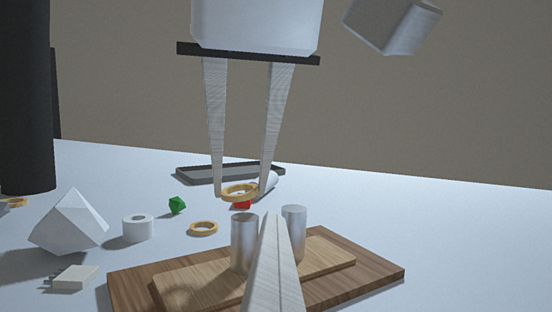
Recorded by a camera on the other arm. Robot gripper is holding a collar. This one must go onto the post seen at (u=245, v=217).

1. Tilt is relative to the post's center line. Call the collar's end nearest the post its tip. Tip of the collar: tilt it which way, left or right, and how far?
9° to the left
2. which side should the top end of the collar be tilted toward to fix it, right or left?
right
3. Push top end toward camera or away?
away
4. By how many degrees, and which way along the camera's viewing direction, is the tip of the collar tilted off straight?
3° away from the camera
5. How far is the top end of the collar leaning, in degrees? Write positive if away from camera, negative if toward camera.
-3°
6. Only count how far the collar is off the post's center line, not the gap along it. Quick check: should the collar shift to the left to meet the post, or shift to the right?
It should shift to the right.
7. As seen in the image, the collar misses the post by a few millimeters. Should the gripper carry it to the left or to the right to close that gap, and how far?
To the right, 4.0 mm
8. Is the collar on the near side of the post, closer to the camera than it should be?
No
